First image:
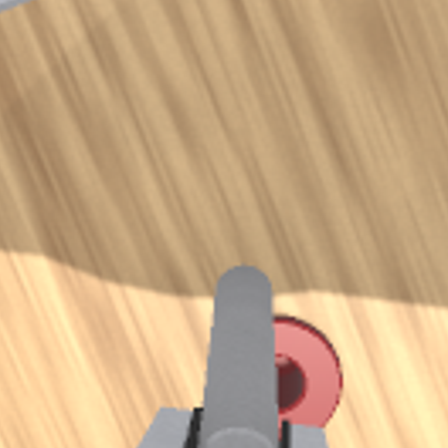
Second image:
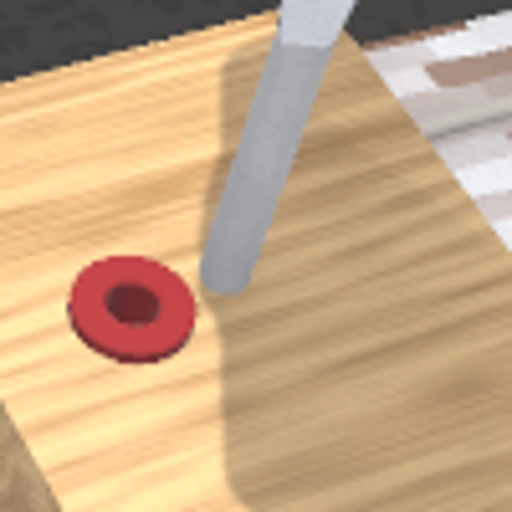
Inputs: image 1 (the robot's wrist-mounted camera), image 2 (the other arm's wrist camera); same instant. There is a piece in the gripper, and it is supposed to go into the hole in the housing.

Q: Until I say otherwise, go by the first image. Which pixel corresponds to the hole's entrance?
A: (274, 384)
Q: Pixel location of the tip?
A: (243, 292)
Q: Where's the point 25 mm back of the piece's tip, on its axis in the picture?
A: (242, 343)
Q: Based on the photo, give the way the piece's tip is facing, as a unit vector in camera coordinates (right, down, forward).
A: [0.03, -0.25, 0.97]
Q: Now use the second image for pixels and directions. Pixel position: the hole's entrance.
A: (133, 302)
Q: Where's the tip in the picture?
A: (223, 275)
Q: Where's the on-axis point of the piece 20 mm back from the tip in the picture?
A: (254, 184)
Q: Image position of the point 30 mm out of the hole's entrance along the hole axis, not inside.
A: (170, 157)
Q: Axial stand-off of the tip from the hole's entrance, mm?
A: 1 mm
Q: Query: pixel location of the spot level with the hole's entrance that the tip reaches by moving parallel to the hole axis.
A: (221, 281)
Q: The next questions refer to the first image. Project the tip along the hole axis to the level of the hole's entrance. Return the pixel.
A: (244, 289)
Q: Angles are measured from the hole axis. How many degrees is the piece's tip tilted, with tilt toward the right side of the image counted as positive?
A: -2°
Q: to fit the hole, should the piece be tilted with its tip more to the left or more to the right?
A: right
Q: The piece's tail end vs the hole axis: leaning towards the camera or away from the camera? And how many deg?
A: 1° towards
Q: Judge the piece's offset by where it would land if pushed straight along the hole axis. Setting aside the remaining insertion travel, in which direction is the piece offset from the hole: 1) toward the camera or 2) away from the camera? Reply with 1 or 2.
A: 1
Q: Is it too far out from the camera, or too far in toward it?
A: Too far in toward the camera, 12 mm.
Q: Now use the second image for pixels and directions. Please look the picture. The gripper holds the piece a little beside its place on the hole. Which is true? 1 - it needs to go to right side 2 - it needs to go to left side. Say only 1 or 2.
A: 2
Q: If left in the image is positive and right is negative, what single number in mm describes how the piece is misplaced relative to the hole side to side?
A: -11 mm
